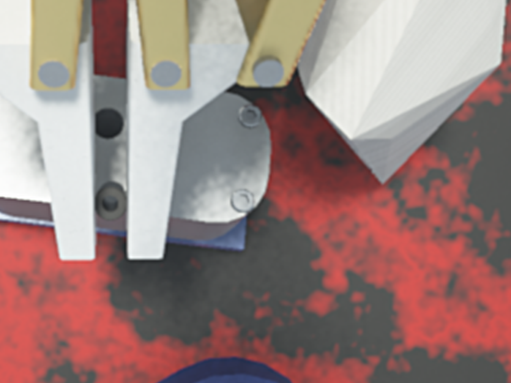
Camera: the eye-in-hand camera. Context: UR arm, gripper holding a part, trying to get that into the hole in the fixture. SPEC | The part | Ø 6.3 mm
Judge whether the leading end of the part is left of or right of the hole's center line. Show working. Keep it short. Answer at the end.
Leading end at [112, 195], hole at [107, 123]
Gap along the axis ≈ 5.0 mm
Pushed straight in, it lands at [112, 199]
Its miss has a component of 4.9 px right
Scale that way ≈ 4.4 px/mm
Offset = 4.9 / 4.4 = 1.1 mm
Answer: Right

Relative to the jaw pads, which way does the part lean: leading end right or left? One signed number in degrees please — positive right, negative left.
1

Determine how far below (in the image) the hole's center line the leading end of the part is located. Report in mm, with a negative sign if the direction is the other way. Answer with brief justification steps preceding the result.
Leading end at [112, 195], hole at [107, 123]
Gap along the axis ≈ 5.0 mm
Pushed straight in, it lands at [112, 199]
Its miss has a component of 76.5 px down in the image
Scale that way ≈ 4.25 px/mm
Offset = 76.5 / 4.25 = 18.0 mm
Answer: 18.0

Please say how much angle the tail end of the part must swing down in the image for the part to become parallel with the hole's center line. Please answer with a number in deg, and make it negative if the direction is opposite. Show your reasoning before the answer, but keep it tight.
Leading end at [112, 195]
20 mm back along its center line: [110, 202]
If it were straight, that would be at [112, 173]
The difference has a component of 28.2 px down in the image
At about 5.15 px/mm, that's 28.2 / 5.15 = 5.5 mm
Its tail end leans asin(5.5 / 20) = 16° that way, so its leading end points up in the image
Answer: -16

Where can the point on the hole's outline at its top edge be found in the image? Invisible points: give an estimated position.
[108, 107]

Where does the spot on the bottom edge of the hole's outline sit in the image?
[107, 139]

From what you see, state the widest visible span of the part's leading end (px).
29

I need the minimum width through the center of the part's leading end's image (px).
28

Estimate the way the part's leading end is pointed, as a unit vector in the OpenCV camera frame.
[-0.02, -0.04, 1.00]

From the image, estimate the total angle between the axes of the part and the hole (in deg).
16
